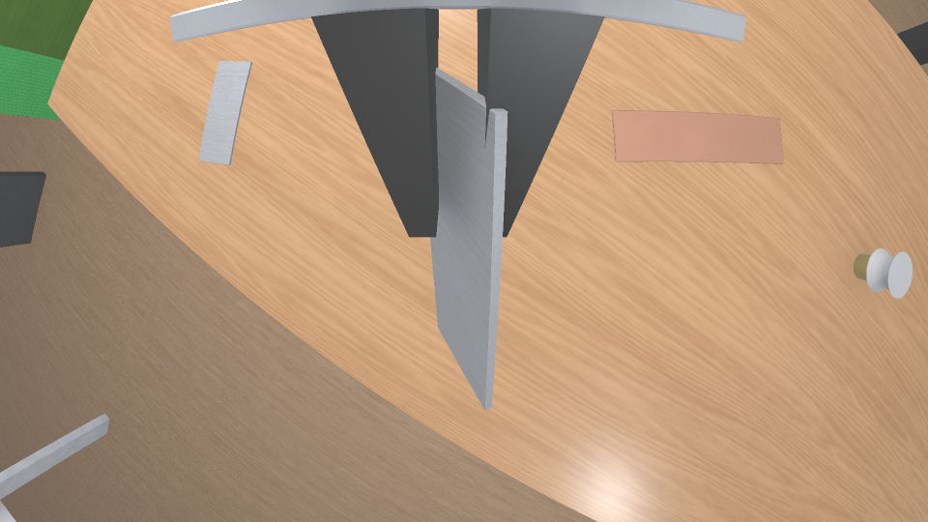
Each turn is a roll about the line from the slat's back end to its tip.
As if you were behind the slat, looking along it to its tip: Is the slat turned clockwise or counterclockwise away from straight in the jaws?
counterclockwise
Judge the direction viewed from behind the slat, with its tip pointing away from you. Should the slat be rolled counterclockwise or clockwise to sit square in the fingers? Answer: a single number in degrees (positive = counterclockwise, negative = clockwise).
-24
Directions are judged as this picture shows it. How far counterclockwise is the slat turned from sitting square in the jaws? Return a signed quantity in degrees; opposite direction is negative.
24
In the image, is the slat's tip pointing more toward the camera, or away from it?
away
